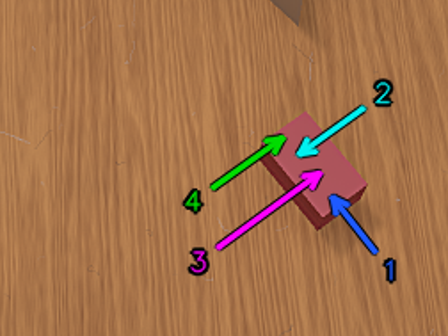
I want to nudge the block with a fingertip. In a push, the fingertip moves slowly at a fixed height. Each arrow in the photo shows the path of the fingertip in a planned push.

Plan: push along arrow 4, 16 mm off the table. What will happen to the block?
It slides, and turns clockwise by about 25° (seen from above).
